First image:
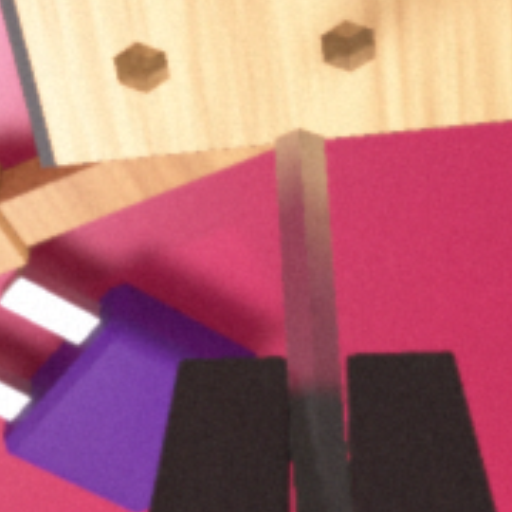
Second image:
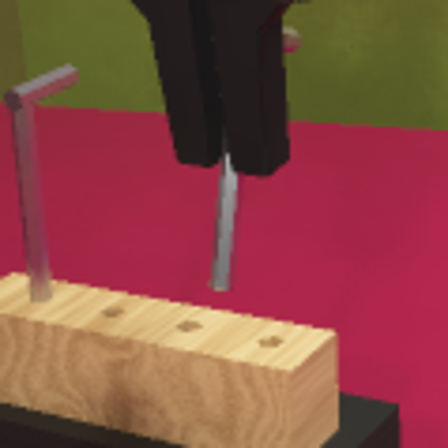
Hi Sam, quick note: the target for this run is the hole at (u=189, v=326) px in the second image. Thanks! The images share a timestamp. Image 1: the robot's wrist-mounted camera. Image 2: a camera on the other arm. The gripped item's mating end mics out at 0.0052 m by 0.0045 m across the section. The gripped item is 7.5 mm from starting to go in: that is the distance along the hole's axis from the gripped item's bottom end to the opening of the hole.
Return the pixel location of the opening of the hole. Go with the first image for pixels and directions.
[348, 46]
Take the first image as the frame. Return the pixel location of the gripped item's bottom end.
[299, 143]
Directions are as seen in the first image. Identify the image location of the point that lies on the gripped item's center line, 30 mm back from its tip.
[317, 424]
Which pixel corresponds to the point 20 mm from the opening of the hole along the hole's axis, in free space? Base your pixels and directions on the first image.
[359, 171]
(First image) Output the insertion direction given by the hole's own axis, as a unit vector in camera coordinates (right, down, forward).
[-0.03, -0.69, 0.73]
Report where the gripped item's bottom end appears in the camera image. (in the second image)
[221, 289]
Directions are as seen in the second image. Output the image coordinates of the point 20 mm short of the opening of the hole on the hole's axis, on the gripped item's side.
[183, 240]
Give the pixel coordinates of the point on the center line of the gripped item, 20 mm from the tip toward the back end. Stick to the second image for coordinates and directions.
[229, 197]
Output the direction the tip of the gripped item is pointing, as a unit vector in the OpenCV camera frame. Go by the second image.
[-0.08, 0.99, 0.15]
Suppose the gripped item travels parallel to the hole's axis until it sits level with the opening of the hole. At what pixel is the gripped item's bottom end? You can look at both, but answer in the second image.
[223, 321]
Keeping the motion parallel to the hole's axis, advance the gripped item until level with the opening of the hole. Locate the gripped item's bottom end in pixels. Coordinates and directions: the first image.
[297, 98]
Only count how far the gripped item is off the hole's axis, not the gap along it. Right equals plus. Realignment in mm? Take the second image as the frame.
-7.3 mm
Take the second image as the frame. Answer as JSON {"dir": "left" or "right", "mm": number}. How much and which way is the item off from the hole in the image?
{"dir": "right", "mm": 7.3}
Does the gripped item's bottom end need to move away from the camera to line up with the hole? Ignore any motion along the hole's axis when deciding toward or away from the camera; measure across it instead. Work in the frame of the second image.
no
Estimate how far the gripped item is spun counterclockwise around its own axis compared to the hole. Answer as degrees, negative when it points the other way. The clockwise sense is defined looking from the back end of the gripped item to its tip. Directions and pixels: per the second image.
-4
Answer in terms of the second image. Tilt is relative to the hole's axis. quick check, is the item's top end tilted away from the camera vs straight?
yes
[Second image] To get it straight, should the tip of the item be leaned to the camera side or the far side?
Lean it 14° to the far side.
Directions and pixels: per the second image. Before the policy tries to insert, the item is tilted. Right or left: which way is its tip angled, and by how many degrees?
Left, 9 degrees
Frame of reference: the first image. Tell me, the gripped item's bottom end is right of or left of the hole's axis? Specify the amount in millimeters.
left, 5.2 mm
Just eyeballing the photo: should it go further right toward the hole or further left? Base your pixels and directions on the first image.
It should go further right.
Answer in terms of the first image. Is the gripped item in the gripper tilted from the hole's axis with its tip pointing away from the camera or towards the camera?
towards
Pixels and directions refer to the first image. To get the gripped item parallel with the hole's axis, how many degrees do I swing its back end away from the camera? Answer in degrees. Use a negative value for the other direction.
-16
